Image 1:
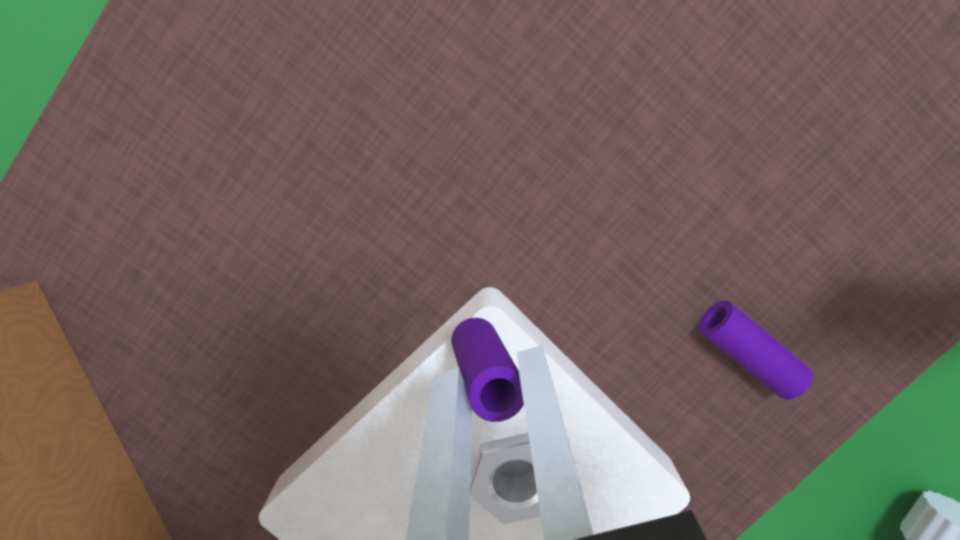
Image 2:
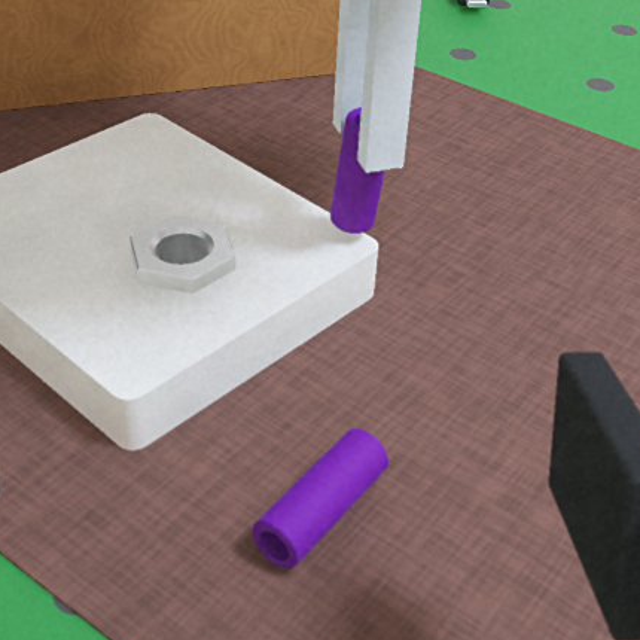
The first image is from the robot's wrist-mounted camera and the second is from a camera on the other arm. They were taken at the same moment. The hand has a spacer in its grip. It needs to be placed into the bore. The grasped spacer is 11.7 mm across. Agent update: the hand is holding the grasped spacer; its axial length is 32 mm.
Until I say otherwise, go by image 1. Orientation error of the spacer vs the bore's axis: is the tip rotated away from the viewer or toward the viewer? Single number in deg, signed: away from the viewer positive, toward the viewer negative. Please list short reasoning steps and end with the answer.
Tip at (474, 339)
30 mm back along its center line: (496, 391)
If it were straight, that would be at (473, 400)
The difference has a component of 6.8 px toward the viewer
At about 4.54 px/mm, that's 6.8 / 4.54 = 1.5 mm
Its tail end leans asin(1.5 / 30) = 3° that way, so its tip points away from the viewer
So: 3
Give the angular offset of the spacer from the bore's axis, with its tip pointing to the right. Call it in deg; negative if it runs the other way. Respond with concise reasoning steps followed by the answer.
Tip at (474, 339)
30 mm back along its center line: (496, 391)
If it were straight, that would be at (473, 400)
The difference has a component of 24.0 px to the right
At about 5.05 px/mm, that's 24.0 / 5.05 = 4.8 mm
Its tail end leans asin(4.8 / 30) = 9° that way, so its tip points to the left
So: -9
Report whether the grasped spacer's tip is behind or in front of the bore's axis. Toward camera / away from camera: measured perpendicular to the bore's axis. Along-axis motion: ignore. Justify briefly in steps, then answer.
Image 1: tip at (474, 339), bore at (517, 484)
Image 2: tip at (352, 217), bore at (182, 245)
Let g be the gap along the axis, d the offset away from image 1's camera, and s the offset to the right in image 1
s ≈ -9.0 mm
In image 1 it looks -34.3 mm out along the axis: 0.6 g + 0.8 d + 0.04 s = -34.3
In image 2 it looks 5.4 mm out along the axis: 0.8 g + 0.02 d - 0.59 s = 5.4
Solving: g = 1.2 mm, d = -43.3 mm
So: in front
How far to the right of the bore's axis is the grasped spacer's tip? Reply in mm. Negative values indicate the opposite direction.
-9.0
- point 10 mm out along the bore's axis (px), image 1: (519, 510)
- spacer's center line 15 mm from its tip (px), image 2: (360, 174)
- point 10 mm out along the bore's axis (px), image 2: (180, 211)
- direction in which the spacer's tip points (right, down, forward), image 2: [-0.12, 0.70, 0.71]
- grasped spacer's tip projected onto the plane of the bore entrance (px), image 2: (352, 221)
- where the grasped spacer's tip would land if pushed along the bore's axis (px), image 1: (474, 337)
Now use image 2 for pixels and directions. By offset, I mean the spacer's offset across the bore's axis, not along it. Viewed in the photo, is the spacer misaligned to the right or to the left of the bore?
Right
